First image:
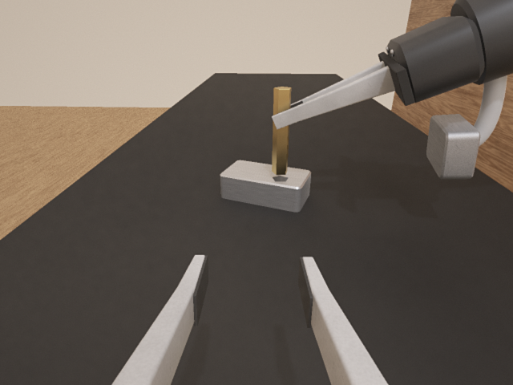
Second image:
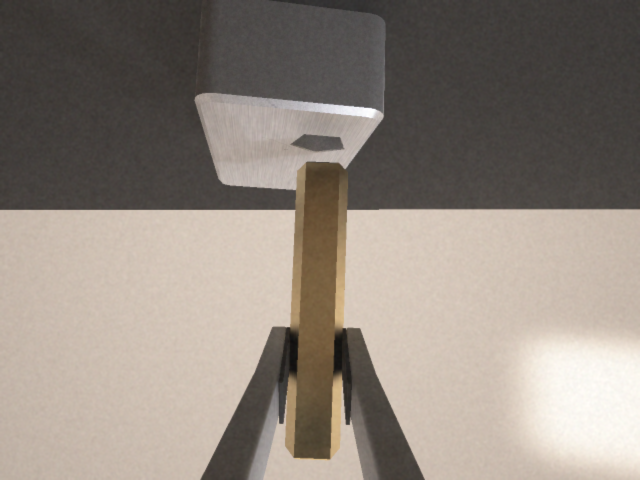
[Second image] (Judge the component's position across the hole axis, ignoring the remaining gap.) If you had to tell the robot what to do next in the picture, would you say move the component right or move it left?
I'd say move it left.

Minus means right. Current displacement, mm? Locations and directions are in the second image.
-1.5 mm
